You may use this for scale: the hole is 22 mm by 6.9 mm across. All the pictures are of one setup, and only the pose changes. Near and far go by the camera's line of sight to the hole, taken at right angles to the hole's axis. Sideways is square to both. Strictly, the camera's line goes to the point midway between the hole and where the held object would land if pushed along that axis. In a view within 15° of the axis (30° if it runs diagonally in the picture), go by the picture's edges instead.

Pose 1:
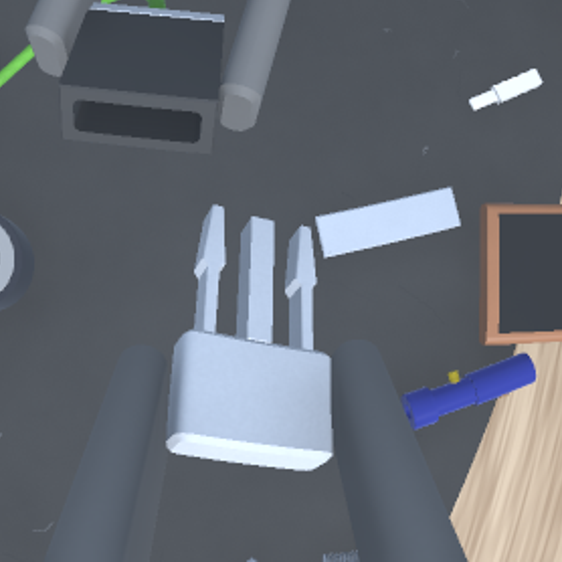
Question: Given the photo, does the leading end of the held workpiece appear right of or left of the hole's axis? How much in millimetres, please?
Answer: 22.8 mm right

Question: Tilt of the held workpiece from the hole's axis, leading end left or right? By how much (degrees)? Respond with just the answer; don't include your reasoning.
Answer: 1° right

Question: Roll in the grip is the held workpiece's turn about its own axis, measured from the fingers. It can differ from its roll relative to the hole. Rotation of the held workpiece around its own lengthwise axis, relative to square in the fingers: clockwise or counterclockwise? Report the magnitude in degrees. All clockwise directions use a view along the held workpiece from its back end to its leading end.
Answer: 21° clockwise
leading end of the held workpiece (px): x=257, y=225

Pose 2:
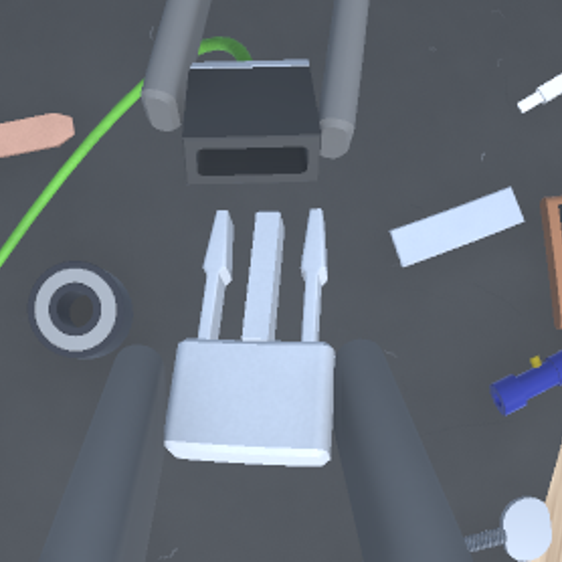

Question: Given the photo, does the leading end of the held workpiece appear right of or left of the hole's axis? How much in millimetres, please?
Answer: 2.9 mm right

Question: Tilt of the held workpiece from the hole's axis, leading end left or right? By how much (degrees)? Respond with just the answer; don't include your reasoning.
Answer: 8° right

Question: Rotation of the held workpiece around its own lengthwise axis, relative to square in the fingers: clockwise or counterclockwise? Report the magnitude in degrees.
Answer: 10° counterclockwise
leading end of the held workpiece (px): x=270, y=218

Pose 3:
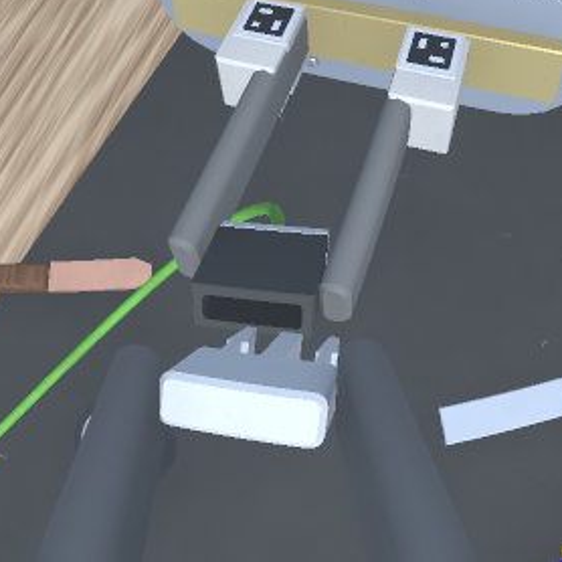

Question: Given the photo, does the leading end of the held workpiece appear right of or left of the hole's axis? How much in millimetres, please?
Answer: 9.9 mm right

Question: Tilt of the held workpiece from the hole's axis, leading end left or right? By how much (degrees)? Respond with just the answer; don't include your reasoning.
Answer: 8° right

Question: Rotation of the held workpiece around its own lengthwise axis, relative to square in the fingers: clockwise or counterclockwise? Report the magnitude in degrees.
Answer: 7° clockwise
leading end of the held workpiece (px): x=291, y=345

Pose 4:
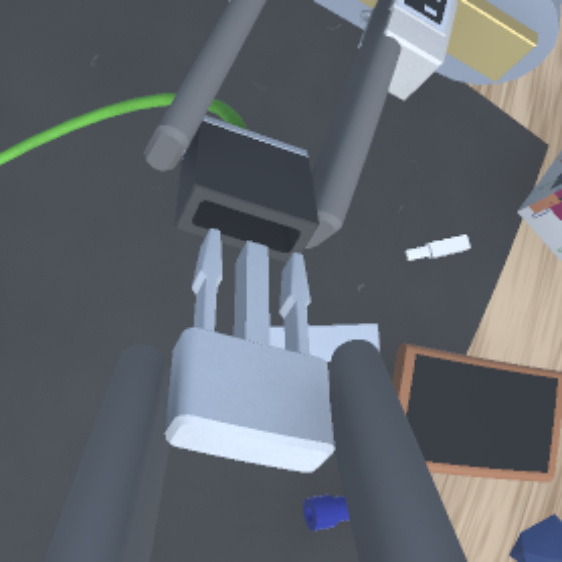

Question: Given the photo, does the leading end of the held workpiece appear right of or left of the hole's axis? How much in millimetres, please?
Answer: 0.9 mm right

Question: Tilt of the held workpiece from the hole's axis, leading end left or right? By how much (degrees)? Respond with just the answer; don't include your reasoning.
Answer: 2° right

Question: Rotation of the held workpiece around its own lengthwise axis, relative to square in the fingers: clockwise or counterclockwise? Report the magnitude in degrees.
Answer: 23° clockwise
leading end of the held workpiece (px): x=252, y=252

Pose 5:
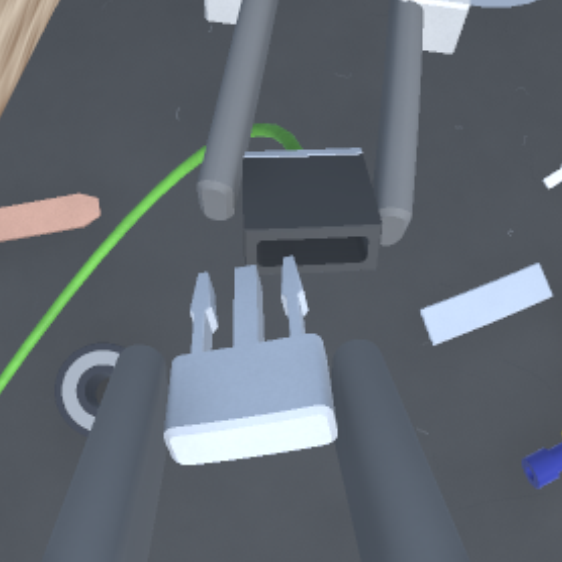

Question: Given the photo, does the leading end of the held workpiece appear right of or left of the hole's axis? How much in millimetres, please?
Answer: 12.9 mm left

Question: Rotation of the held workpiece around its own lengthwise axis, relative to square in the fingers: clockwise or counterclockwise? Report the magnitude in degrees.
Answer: 12° counterclockwise
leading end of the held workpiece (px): x=248, y=276

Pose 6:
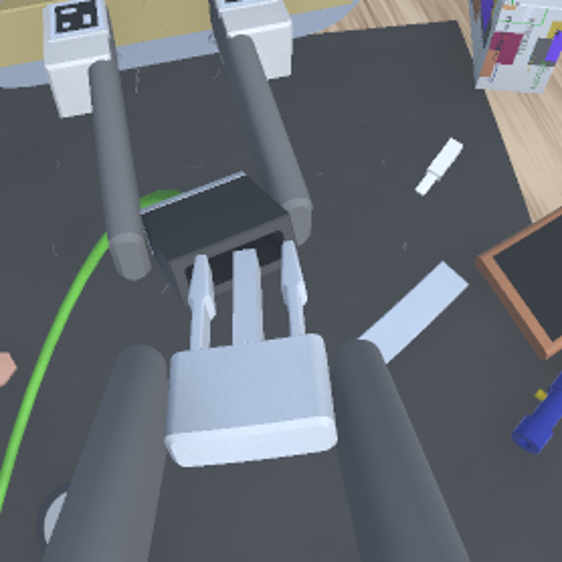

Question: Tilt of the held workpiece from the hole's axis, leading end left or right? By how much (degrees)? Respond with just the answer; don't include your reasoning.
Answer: 24° right

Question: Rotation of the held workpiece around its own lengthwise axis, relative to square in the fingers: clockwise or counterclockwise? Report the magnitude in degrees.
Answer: 10° counterclockwise
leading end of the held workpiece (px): x=246, y=259

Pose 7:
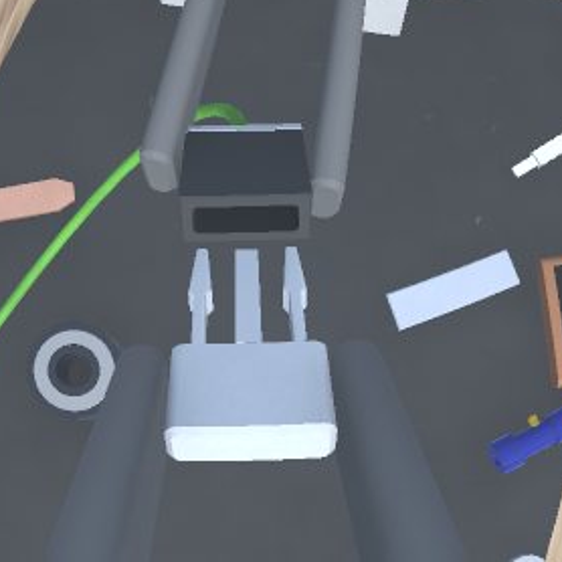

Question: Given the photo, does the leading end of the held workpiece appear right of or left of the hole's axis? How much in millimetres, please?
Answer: 0.0 mm

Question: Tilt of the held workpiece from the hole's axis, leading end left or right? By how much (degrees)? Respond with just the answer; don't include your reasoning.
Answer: 0°

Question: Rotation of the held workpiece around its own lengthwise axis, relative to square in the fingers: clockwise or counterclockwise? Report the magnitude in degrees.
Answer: 0°
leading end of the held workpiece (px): x=246, y=259

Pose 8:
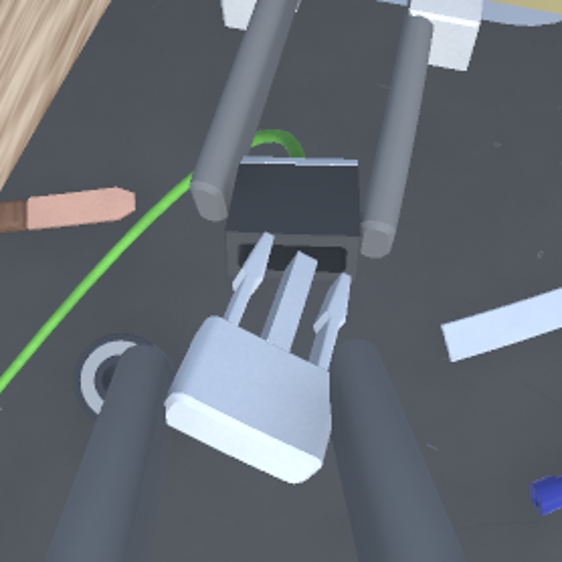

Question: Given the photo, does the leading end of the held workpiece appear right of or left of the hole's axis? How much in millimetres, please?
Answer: 2.0 mm right

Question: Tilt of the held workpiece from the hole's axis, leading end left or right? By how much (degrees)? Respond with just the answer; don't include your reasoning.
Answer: 9° right

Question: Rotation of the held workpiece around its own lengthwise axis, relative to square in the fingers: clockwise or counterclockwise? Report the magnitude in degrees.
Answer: 26° clockwise
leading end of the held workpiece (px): x=301, y=263
